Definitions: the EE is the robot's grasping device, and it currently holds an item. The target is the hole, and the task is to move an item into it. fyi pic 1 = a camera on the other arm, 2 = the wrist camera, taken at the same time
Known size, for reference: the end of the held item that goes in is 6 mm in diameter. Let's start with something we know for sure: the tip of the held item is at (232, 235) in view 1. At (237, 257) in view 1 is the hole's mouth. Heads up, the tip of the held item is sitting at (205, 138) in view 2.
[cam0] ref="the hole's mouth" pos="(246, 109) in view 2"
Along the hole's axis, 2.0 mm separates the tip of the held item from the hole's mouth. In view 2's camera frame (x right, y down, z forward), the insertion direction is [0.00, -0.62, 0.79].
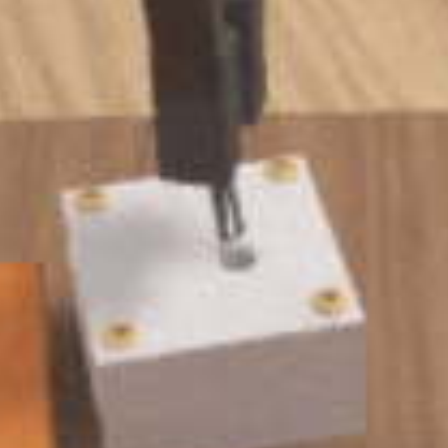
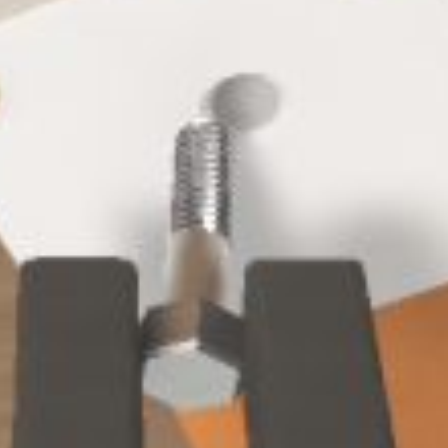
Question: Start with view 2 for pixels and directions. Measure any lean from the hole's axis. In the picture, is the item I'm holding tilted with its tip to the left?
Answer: No
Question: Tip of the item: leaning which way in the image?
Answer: Right
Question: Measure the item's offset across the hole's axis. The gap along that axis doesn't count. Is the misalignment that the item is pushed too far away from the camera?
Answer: Yes
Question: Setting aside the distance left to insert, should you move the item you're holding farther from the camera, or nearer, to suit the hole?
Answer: Nearer
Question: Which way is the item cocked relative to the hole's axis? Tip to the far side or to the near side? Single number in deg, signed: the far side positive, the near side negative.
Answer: -8
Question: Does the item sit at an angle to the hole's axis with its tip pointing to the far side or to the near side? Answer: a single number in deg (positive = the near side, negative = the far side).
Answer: +8
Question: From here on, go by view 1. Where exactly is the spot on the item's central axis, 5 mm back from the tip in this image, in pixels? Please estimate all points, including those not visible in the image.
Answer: (227, 213)
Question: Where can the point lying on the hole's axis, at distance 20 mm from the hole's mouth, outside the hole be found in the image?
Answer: (233, 175)
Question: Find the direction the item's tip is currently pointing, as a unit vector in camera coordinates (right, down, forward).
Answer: [0.11, 0.80, 0.59]
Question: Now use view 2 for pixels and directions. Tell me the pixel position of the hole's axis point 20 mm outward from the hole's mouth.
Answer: (262, 246)
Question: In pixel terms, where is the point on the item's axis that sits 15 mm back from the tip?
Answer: (197, 256)
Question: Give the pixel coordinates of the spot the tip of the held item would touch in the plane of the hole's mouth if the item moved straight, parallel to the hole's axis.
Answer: (203, 125)
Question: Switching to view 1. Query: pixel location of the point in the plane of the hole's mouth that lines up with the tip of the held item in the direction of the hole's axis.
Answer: (232, 242)
